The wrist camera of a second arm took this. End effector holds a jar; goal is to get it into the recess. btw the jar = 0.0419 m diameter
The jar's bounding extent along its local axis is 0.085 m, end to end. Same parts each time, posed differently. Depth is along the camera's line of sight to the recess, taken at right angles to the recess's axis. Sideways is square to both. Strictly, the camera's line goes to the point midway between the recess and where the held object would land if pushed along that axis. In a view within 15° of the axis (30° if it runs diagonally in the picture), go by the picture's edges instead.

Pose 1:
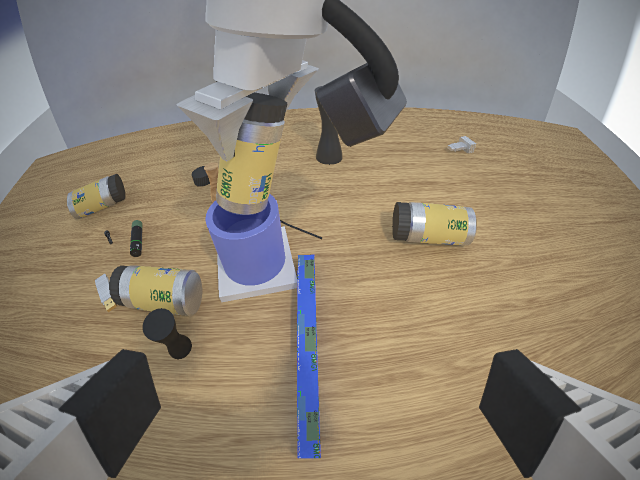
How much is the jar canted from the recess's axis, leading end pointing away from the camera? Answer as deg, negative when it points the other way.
-6

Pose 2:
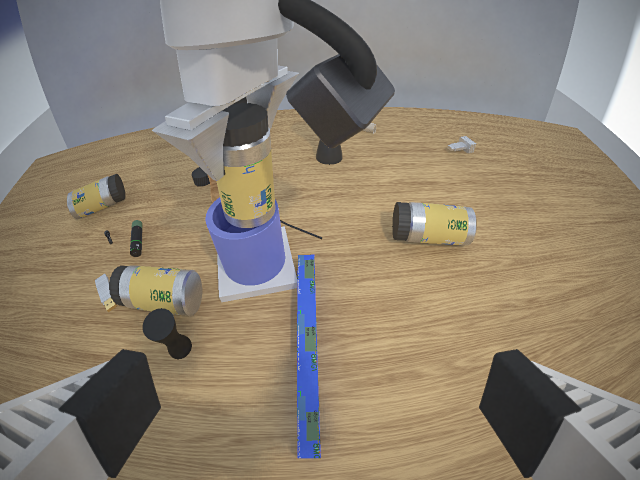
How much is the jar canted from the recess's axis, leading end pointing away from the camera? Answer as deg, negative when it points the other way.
2

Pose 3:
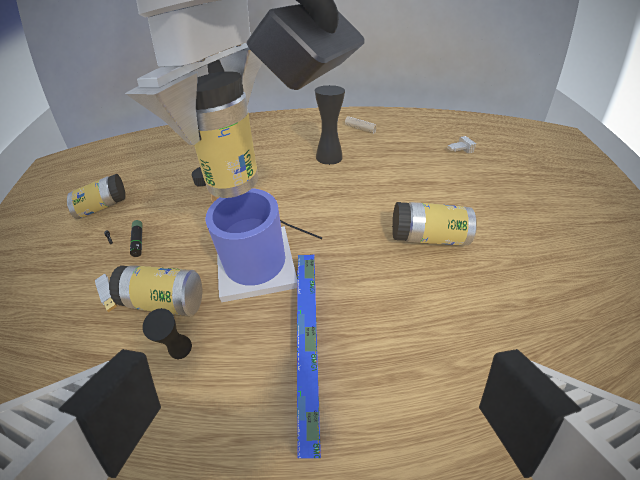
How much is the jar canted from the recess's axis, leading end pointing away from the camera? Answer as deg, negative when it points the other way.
0

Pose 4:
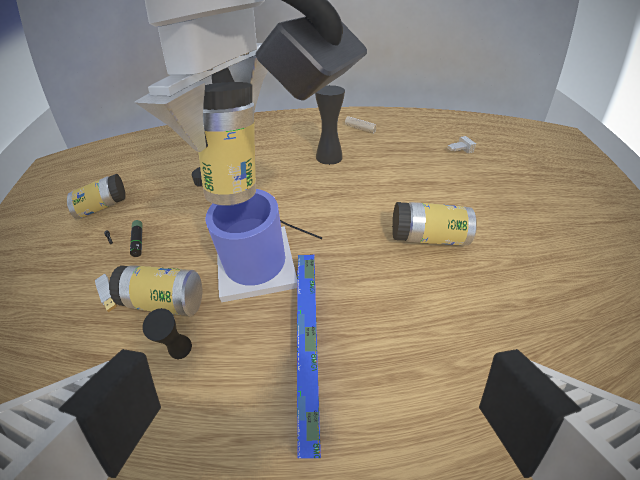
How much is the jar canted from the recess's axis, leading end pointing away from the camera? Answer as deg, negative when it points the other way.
-8

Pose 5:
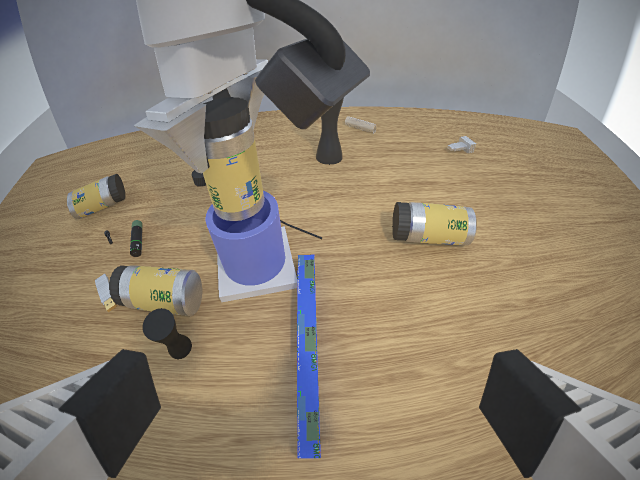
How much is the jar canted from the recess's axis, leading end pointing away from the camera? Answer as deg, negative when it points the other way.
0

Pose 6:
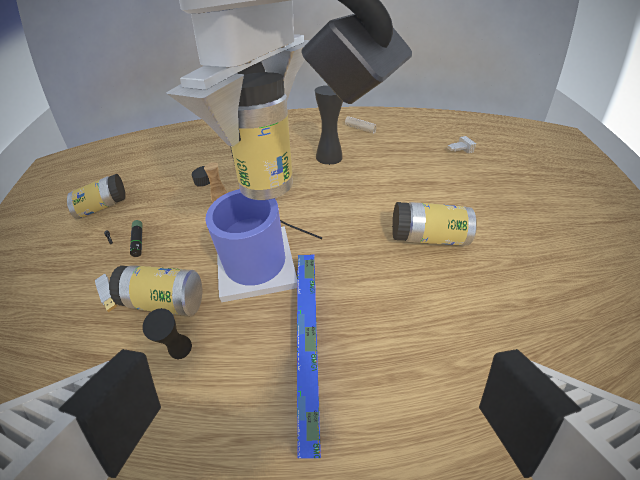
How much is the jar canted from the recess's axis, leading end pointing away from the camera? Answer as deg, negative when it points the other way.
-4
